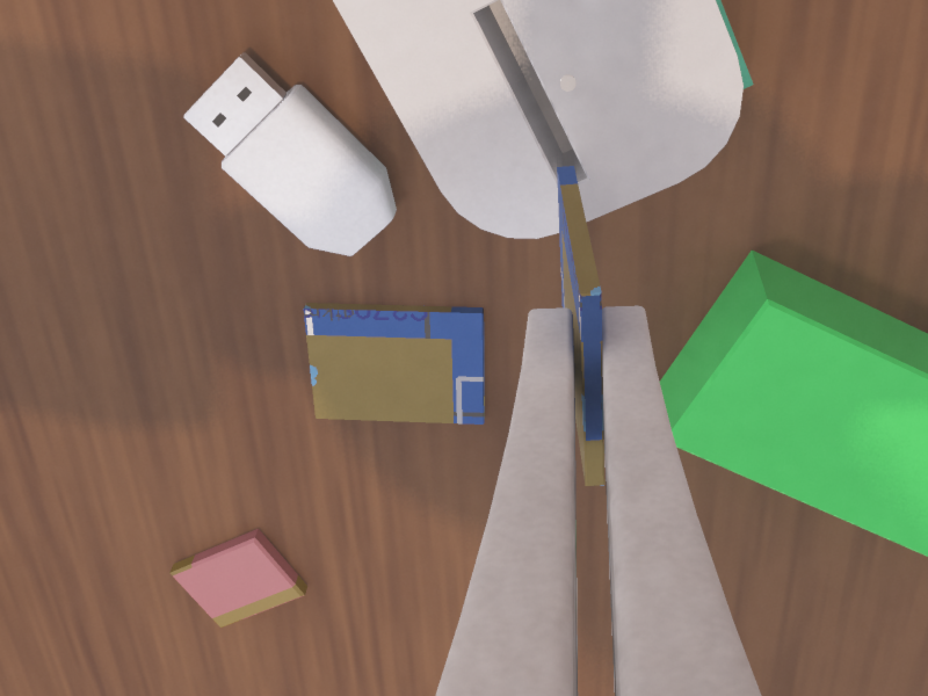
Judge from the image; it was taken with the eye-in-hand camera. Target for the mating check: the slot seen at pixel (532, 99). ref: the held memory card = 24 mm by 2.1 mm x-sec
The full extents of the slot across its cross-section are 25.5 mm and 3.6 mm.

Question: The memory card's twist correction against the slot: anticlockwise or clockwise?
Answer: The twist correction is anticlockwise.

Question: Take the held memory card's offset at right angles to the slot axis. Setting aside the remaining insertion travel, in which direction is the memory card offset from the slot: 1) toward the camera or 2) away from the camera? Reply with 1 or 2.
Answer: 2

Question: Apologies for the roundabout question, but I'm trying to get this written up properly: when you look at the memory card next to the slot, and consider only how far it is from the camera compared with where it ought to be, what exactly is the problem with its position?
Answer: It's too far from the camera

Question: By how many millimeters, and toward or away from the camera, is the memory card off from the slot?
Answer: 17.5 mm away from the camera.

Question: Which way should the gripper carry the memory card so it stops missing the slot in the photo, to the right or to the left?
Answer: It should carry it to the left.

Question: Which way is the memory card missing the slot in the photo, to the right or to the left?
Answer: It's missing it to the right.

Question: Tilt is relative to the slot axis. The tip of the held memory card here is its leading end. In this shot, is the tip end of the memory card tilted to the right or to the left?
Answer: It's tilted to the left.
